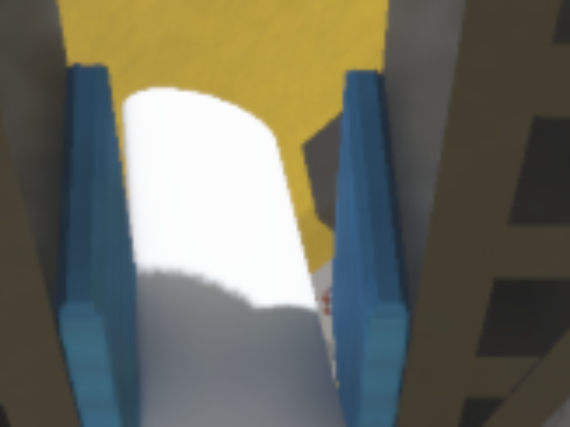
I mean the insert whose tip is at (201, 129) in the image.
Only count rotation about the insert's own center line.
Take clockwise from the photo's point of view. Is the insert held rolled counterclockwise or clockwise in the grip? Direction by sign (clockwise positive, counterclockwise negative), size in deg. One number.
18

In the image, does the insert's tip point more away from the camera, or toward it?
Away
